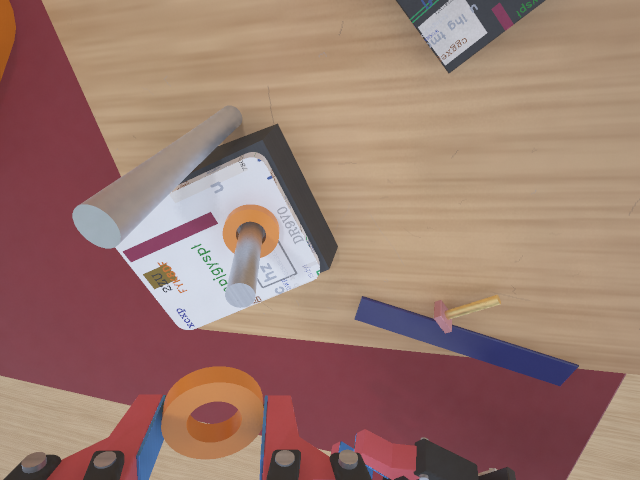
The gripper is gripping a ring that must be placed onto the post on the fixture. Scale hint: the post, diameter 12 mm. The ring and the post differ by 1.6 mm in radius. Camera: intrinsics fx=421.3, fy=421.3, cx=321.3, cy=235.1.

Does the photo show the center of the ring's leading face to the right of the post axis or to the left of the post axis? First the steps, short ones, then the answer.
Leading end at [214, 404], post at [240, 295]
Gap along the axis ≈ 49.8 mm
Pushed straight on, it lands at [234, 303]
Its miss has a component of 4.6 px to the left
Scale that way ≈ 2.53 px/mm
Offset = 4.6 / 2.53 = 1.8 mm
Answer: Left
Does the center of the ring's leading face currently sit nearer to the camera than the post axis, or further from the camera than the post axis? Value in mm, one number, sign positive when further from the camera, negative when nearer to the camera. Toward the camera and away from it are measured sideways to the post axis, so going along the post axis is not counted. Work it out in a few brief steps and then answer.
Leading end at [214, 404], post at [240, 295]
Gap along the axis ≈ 49.8 mm
Pushed straight on, it lands at [234, 303]
Its miss has a component of 8.7 px further from the camera
Scale that way ≈ 2.04 px/mm
Offset = 8.7 / 2.04 = 4.3 mm
Answer: 4.3
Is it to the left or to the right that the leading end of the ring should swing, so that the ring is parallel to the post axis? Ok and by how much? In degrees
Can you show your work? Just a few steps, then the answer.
Leading end at [214, 404]
10 mm back along its center line: [214, 431]
If it were straight, that would be at [208, 433]
The difference has a component of 5.2 px to the right
At about 3.68 px/mm, that's 5.2 / 3.68 = 1.4 mm
Its rear end leans asin(1.4 / 10) = 8° that way, so its leading end points to the left
Answer: 8° right
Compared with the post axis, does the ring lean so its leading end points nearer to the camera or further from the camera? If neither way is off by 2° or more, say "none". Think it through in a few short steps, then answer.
If it were straight, the ring would be seen about 50° from end-on
It's seen about 44° from end-on
Its rear end leans 50 - 44 = 6° nearer to the camera, so its leading end points further from the camera
Answer: Further
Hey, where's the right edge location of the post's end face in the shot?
[255, 297]
